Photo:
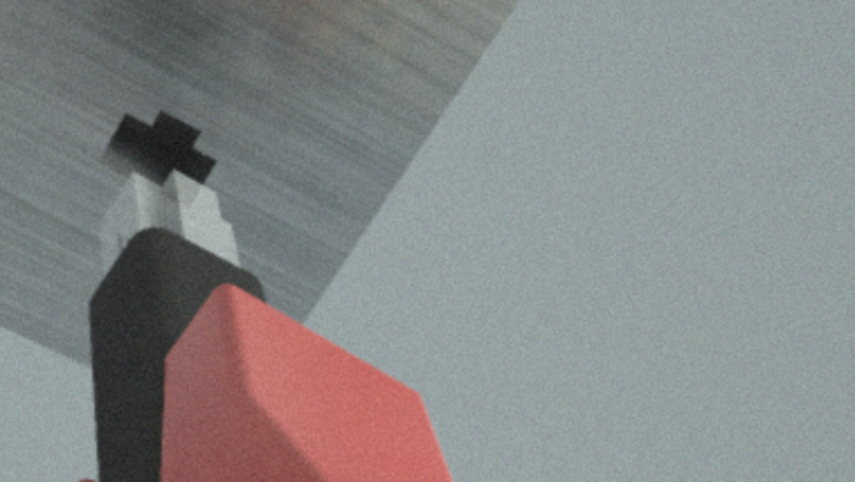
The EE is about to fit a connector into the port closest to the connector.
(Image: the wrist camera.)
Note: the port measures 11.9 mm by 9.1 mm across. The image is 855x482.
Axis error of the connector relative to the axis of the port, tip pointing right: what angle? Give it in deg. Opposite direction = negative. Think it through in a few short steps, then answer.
Tip at [165, 222]
20 mm back along its center line: [180, 325]
If it were straight, that would be at [163, 317]
The difference has a component of 16.4 px right
At about 10.99 px/mm, that's 16.4 / 10.99 = 1.5 mm
Its tail end leans asin(1.5 / 20) = 4° that way, so its tip points left
Final answer: -4
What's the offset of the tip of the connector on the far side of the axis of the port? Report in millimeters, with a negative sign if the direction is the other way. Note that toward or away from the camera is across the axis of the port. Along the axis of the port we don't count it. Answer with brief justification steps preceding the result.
Tip at [165, 222], port at [157, 161]
Gap along the axis ≈ 25.1 mm
Pushed straight in, it lands at [167, 127]
Its miss has a component of 34.8 px closer to the camera
Scale that way ≈ 8.27 px/mm
Offset = 34.8 / 8.27 = 4.2 mm
Final answer: -4.2
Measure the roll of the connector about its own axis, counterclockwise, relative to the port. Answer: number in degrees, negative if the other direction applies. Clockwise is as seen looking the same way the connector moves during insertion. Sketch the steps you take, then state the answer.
Across its tip, its midline runs from [116, 196] to [213, 248]
Matched to the port, that would run from [114, 199] to [215, 245]
So it's rolled about 3° clockwise
Final answer: -3
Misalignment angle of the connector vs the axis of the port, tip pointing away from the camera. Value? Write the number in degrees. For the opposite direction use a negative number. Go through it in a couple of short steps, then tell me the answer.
Tip at [165, 222]
20 mm back along its center line: [180, 325]
If it were straight, that would be at [163, 317]
The difference has a component of 8.0 px farther from the camera
At about 9.7 px/mm, that's 8.0 / 9.7 = 0.8 mm
Its tail end leans asin(0.8 / 20) = 2° that way, so its tip points closer to the camera
Final answer: -2
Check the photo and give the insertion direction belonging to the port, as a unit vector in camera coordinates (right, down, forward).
[-0.02, -0.57, 0.82]
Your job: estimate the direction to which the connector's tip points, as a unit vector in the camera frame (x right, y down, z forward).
[-0.10, -0.60, 0.79]
